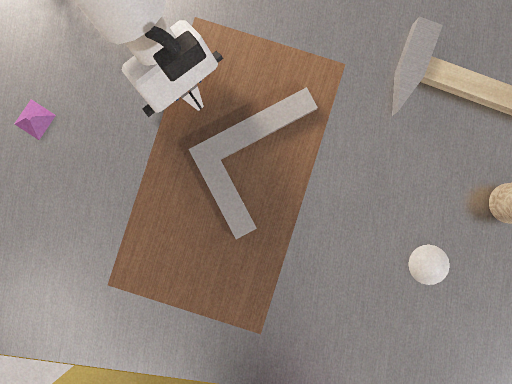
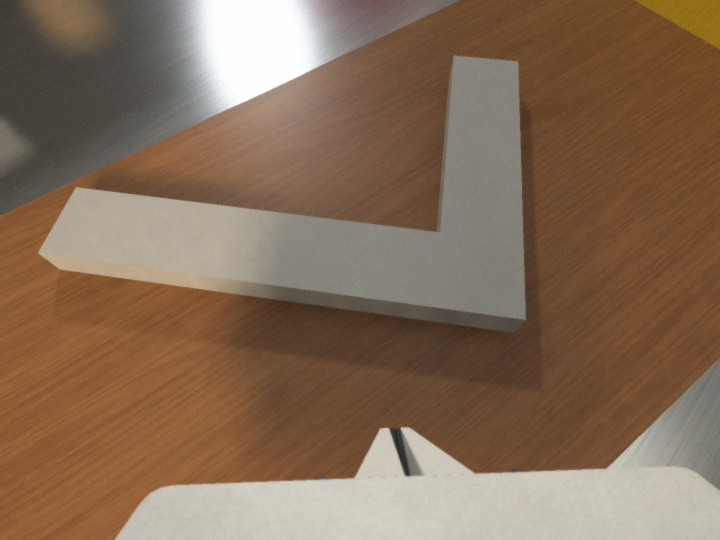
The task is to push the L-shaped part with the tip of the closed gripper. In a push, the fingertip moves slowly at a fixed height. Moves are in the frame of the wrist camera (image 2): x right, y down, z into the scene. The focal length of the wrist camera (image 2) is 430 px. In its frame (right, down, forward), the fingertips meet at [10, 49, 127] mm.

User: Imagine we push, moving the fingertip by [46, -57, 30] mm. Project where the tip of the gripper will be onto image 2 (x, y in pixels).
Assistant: [515, 247]

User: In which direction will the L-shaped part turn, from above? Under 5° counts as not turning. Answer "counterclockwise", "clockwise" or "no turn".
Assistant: counterclockwise

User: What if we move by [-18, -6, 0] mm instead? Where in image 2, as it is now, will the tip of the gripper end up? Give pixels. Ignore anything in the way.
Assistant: [334, 418]

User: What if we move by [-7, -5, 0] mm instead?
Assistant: [370, 421]

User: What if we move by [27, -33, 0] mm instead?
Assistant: [485, 325]

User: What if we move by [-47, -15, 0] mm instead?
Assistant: [235, 385]
